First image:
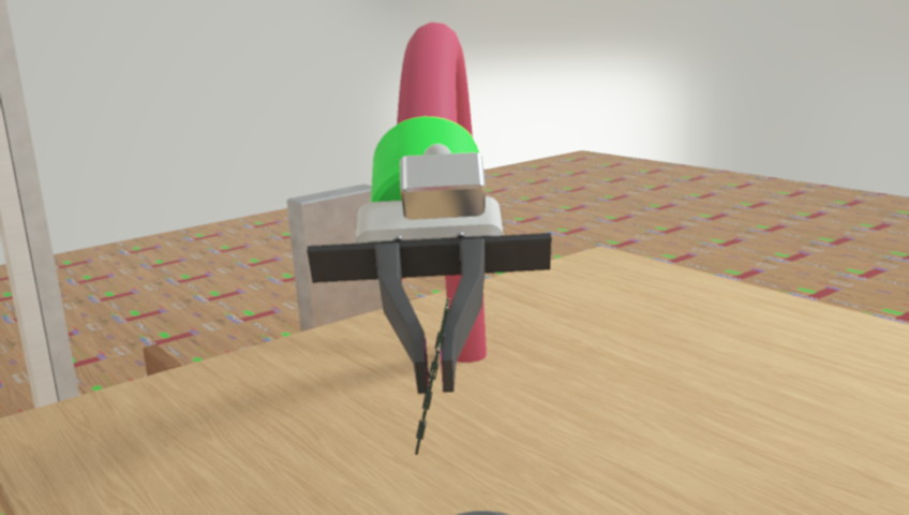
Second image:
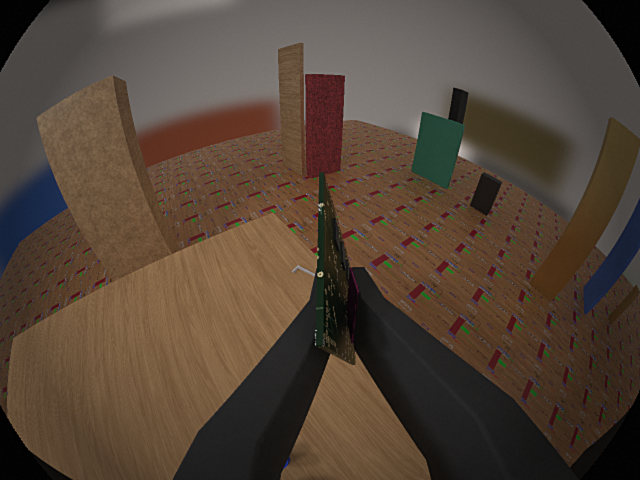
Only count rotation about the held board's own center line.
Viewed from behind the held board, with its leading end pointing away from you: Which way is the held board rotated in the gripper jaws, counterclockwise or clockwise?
Counterclockwise
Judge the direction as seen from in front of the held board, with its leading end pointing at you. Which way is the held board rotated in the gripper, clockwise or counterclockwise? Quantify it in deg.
Clockwise, 15°
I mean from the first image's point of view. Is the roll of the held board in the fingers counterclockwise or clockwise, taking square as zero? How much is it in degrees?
Clockwise, 15°
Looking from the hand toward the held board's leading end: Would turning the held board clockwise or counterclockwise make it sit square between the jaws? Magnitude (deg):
Clockwise, 15°
